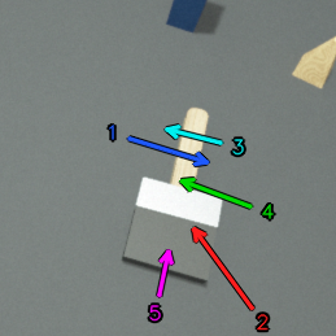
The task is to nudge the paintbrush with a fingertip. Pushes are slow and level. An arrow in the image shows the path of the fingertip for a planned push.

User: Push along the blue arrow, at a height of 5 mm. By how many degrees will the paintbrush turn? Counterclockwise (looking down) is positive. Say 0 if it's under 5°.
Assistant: -26
